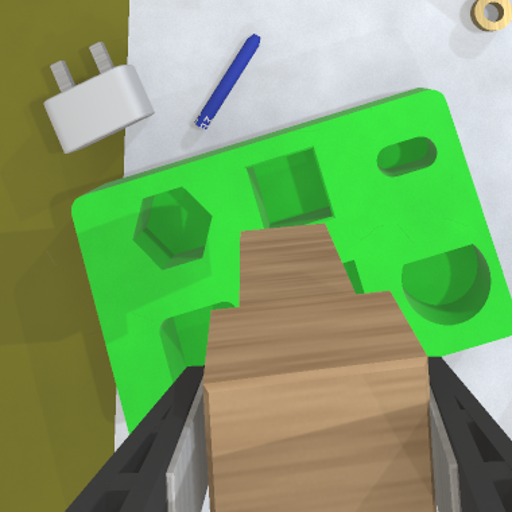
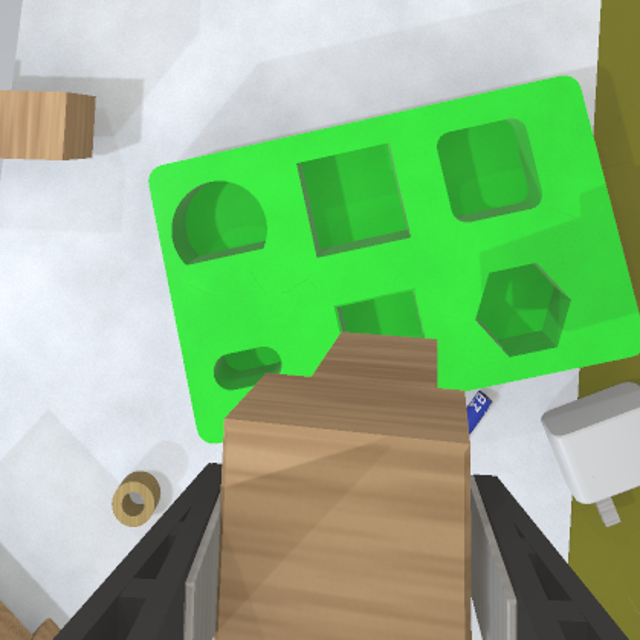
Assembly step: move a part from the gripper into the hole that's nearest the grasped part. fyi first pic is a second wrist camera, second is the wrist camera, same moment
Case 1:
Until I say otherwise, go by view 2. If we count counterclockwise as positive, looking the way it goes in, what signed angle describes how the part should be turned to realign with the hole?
14°
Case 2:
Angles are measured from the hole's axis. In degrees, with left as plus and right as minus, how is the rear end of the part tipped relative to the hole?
+7°
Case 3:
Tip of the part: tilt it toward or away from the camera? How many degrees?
Toward, 5°
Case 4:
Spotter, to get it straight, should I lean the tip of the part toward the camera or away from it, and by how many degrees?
Toward the camera, 5°
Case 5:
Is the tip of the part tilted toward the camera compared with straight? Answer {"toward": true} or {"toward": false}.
{"toward": false}
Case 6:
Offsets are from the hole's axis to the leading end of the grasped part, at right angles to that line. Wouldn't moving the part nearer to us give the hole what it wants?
No
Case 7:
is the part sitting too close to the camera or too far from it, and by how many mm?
too close to the camera, 9.7 mm
